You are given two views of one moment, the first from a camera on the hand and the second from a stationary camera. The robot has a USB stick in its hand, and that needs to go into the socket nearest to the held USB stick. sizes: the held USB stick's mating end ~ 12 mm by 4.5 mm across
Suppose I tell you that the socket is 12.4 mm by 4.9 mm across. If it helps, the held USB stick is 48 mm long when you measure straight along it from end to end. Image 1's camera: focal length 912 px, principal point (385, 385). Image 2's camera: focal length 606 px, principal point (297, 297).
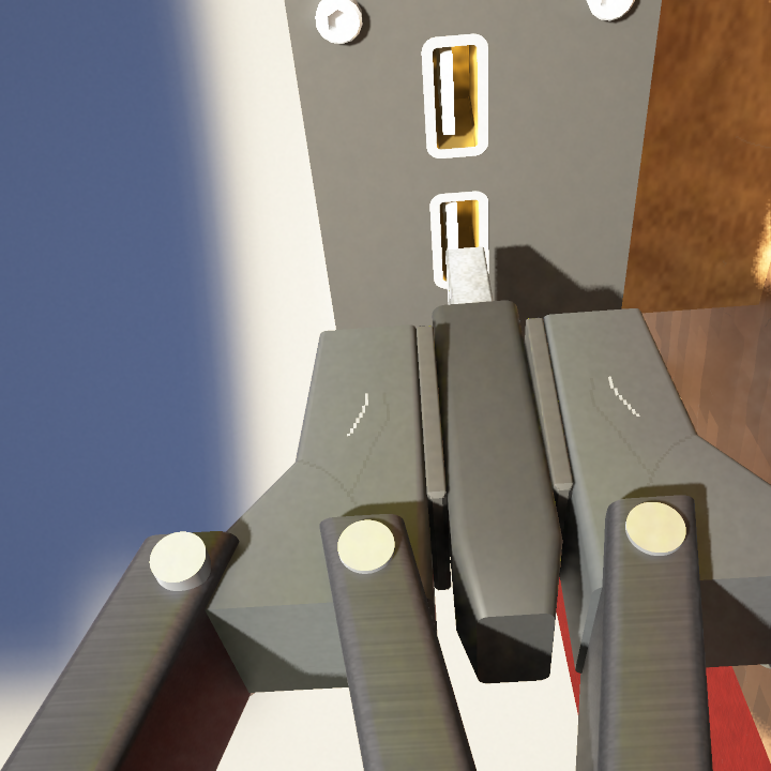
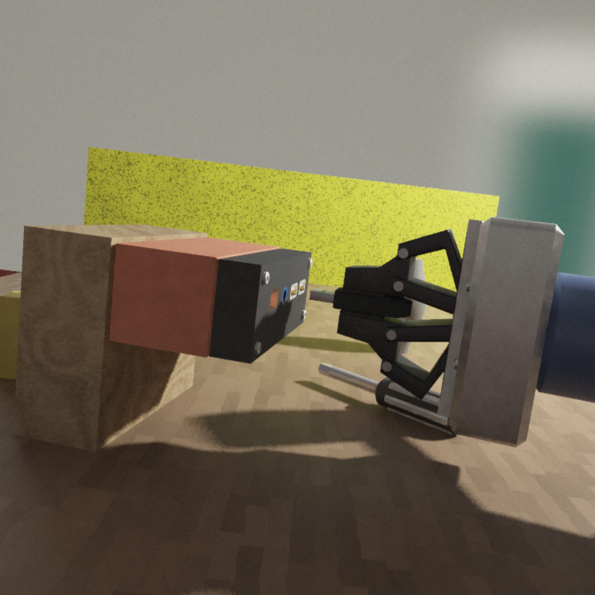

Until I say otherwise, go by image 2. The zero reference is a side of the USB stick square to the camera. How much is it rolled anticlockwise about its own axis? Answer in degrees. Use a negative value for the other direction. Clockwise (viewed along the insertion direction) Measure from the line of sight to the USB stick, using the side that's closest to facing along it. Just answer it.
8.2
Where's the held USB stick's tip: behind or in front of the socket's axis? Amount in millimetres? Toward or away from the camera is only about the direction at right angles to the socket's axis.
in front, 0.2 mm
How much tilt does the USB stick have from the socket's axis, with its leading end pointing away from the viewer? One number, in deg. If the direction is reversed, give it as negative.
-0.4
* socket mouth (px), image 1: (460, 241)
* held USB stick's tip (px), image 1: (465, 287)
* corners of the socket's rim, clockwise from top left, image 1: (439, 202), (478, 199), (479, 278), (443, 281)
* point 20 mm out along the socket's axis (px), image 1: (473, 346)
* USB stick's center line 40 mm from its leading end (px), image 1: (503, 564)
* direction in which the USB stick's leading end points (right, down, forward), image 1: [-0.02, -0.70, 0.72]
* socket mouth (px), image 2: (293, 291)
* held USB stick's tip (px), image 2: (311, 293)
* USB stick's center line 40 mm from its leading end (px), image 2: (393, 306)
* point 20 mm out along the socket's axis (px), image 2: (333, 296)
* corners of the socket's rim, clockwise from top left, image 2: (291, 287), (297, 284), (295, 294), (290, 297)
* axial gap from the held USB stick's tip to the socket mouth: 9.1 mm
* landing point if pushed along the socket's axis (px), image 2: (293, 291)
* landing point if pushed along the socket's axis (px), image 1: (460, 242)
